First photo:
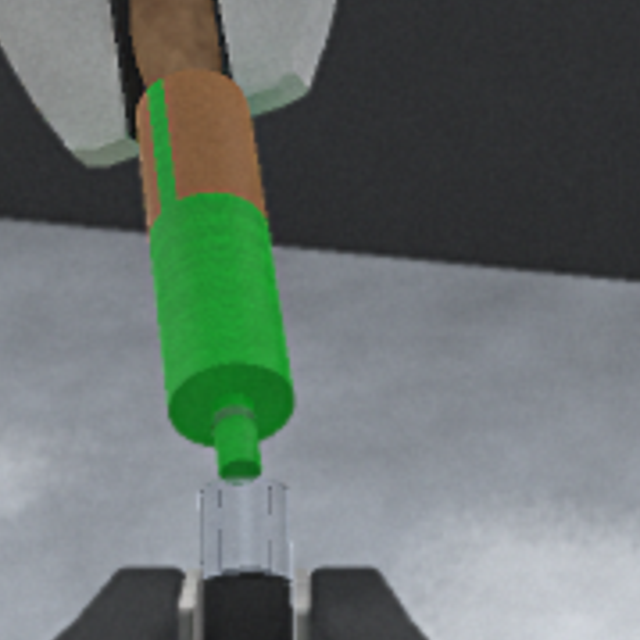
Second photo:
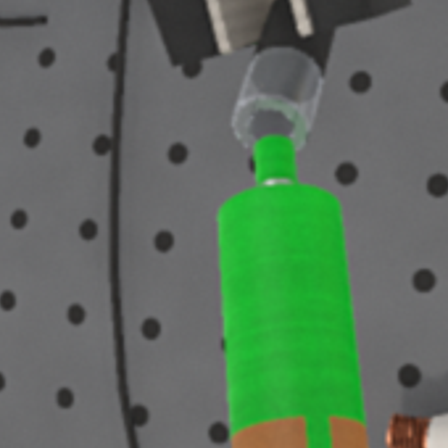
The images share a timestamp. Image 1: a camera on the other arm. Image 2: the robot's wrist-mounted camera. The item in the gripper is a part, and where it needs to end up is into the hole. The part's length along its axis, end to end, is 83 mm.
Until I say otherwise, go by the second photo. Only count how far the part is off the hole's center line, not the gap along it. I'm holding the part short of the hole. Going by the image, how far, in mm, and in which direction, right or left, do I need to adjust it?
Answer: 0.9 mm, left
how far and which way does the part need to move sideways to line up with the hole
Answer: 0.9 mm left
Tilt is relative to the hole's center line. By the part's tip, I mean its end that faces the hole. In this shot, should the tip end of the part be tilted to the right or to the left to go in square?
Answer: It should be tilted to the right.
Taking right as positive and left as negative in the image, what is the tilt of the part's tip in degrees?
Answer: -17.2°
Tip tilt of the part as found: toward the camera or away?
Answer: As found, the tip is tilted 15.3° toward the camera.
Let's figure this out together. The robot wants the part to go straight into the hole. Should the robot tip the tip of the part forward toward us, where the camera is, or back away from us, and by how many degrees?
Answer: Back away from us, 15.3 degrees.
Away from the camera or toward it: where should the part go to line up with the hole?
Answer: Toward it
